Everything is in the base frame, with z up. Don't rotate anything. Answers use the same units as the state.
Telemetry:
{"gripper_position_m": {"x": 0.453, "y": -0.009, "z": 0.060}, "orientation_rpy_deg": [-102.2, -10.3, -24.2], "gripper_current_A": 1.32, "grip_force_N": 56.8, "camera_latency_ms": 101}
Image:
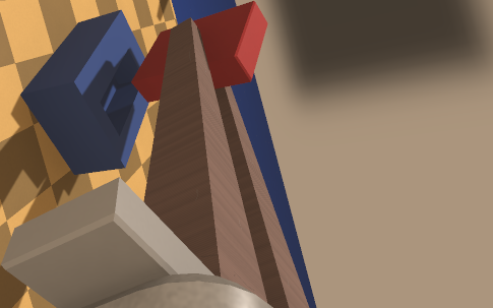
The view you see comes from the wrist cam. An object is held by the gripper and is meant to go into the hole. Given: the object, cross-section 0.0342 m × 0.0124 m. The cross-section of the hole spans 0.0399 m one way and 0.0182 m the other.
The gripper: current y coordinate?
-0.009
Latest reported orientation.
[-102.2, -10.3, -24.2]
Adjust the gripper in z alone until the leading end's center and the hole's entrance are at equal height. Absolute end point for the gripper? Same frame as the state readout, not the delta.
{"x": 0.453, "y": -0.009, "z": 0.048}
